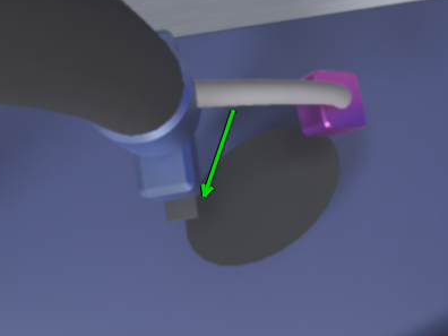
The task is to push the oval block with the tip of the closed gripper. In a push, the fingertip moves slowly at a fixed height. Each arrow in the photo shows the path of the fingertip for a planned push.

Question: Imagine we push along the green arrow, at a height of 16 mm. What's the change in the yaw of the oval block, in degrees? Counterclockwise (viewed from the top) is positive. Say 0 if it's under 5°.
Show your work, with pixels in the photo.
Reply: The push goes from [233, 111] to [204, 195].
In the photo, it goes mostly down.
The center of mass is at [263, 196].
The push's line passes left of the center of mass.
Pushing down, left of the center of mass, turns it counterclockwise.
Answer: 19
